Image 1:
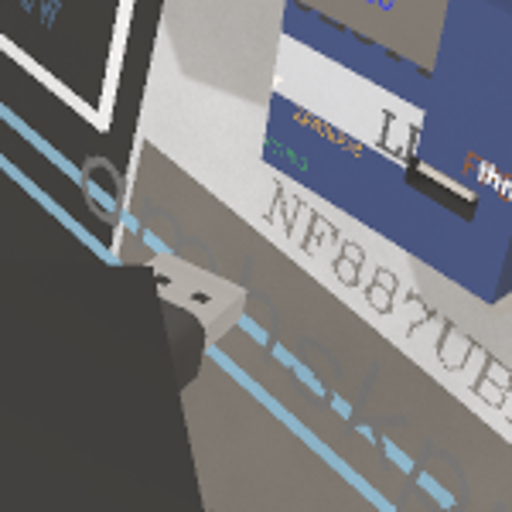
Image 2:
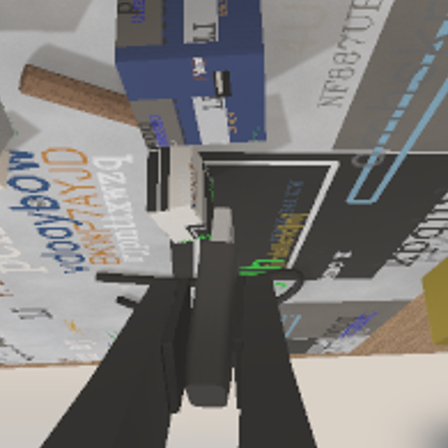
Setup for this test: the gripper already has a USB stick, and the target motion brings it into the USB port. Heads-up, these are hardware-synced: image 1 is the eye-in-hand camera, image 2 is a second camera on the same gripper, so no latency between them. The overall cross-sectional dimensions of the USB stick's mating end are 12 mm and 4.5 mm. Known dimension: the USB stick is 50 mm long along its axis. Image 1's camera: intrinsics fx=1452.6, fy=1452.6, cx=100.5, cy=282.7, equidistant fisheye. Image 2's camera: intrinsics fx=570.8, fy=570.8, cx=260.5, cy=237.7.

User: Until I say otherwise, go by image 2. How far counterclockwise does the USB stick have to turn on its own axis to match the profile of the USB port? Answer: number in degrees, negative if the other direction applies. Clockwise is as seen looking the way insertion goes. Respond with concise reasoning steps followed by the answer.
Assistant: Across its tip, its midline runs from (216, 221) to (232, 222)
Matched to the USB port, that would run from (216, 221) to (232, 222)
So it's rolled about 0°
=> 0
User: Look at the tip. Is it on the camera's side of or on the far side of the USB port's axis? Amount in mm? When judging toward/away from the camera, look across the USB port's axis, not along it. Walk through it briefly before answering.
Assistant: Image 2: tip at (224, 221), USB port at (222, 84)
Image 1: tip at (202, 284), USB port at (440, 188)
Let g be the gap along the axis, d the offset away from image 2's camera, and s the offset to the right in image 2
s ≈ -0.9 mm
In image 2 it looks 36.6 mm out along the axis: 0.79 g + 0.62 d = 36.6
In image 1 it looks -3.7 mm across the axis (down is positive): -0.82 d + 0.58 s = -3.7
Solving: g = 43.3 mm, d = 3.9 mm
=> far side, 3.9 mm
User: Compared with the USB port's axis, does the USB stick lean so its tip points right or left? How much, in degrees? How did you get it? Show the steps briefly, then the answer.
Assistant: Tip at (224, 221)
50 mm back along its center line: (206, 395)
If it were straight, that would be at (230, 409)
The difference has a component of 22.3 px left
At about 4.31 px/mm, that's 22.3 / 4.31 = 5.2 mm
Its back end leans asin(5.2 / 50) = 6° that way, so its tip points right
=> right, 6°
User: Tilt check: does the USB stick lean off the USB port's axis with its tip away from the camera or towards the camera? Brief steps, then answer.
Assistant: If it were straight, the USB stick would be seen about 65° from end-on
It's seen about 51° from end-on
Its back end leans 65 - 51 = 14° towards the camera, so its tip points away from the camera
=> away
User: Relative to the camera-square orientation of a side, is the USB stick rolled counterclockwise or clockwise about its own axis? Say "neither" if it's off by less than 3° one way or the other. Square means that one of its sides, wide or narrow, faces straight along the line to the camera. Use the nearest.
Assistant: counterclockwise
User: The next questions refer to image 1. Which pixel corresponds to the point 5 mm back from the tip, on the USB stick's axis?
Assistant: (181, 301)
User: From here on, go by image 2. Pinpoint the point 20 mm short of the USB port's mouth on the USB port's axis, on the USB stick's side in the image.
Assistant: (224, 141)
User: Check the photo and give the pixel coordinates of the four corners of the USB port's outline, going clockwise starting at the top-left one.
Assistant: (212, 71), (229, 70), (231, 96), (215, 97)
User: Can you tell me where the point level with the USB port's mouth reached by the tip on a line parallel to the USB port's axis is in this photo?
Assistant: (219, 92)
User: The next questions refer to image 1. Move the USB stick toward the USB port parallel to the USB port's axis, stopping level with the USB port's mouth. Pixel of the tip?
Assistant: (420, 169)
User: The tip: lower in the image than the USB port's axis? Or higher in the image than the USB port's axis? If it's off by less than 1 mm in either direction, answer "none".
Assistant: higher
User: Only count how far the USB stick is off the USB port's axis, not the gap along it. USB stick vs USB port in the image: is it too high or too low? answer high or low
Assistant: high
